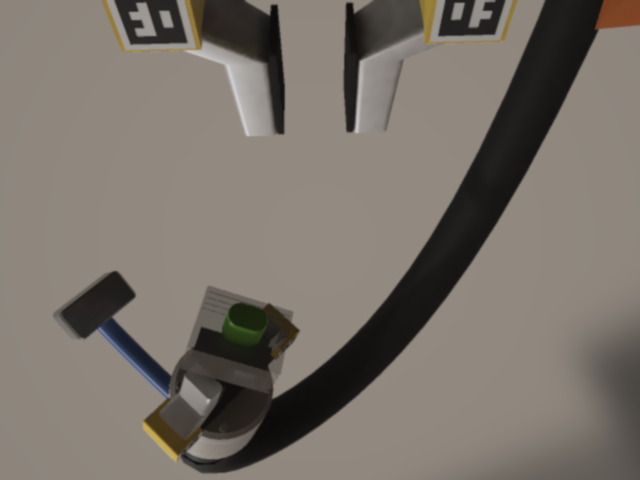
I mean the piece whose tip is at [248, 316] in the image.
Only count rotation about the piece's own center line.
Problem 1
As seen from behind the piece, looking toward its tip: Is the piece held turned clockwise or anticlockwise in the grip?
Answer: clockwise
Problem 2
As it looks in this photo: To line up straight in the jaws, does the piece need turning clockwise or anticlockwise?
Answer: clockwise
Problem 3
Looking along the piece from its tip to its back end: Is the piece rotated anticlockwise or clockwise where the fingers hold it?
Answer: anticlockwise
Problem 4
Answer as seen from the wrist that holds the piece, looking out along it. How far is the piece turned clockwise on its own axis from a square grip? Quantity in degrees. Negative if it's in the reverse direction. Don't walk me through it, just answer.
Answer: 29
